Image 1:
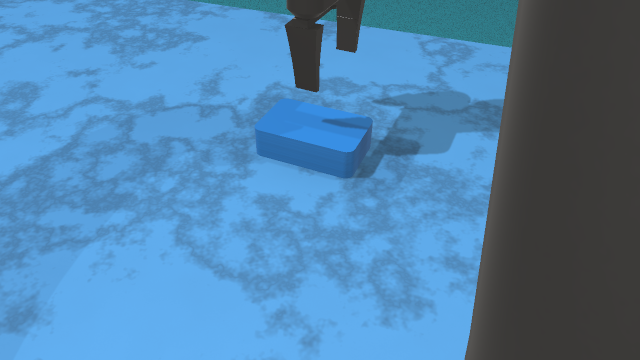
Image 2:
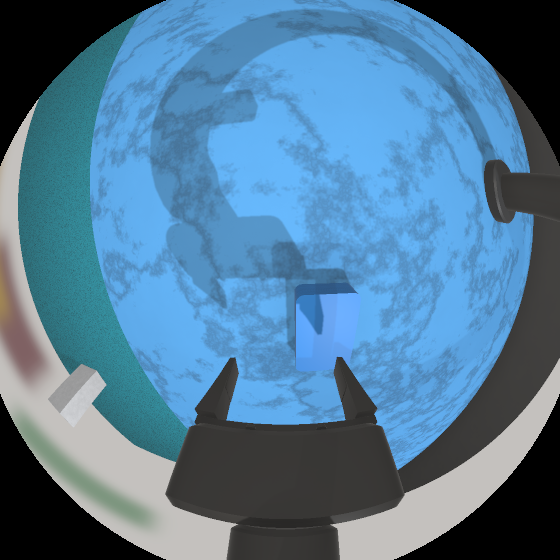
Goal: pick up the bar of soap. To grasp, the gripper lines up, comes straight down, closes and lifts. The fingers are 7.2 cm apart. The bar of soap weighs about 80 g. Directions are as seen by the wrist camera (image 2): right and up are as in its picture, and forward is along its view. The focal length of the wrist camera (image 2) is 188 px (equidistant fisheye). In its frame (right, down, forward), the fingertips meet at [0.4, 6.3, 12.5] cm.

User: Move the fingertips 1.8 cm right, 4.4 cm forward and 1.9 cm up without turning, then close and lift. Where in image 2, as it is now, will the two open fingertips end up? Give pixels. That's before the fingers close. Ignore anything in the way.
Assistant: [265, 327] and [341, 325]

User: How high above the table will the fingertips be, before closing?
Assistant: 0.5 cm

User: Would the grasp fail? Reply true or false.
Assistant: true
